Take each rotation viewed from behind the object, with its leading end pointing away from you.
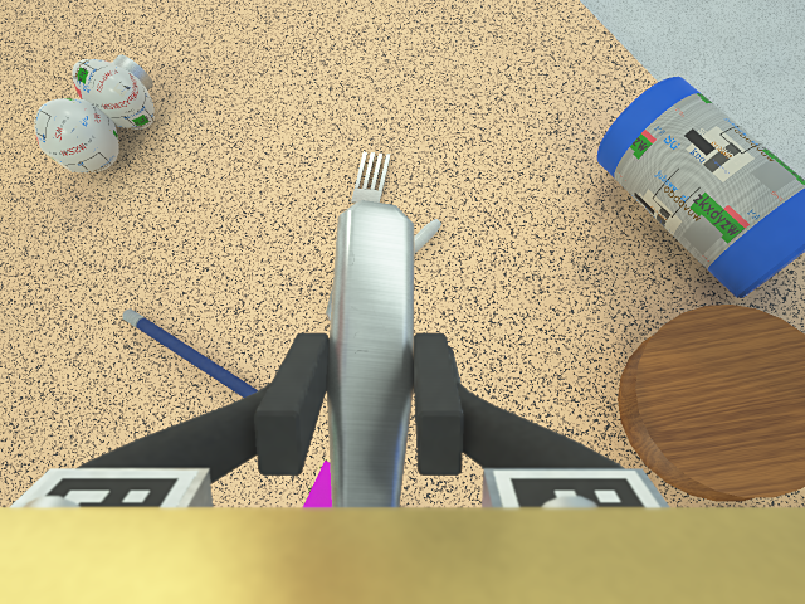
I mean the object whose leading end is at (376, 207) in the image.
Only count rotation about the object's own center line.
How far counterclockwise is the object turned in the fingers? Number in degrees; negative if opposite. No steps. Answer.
-13.9
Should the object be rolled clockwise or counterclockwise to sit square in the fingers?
counterclockwise
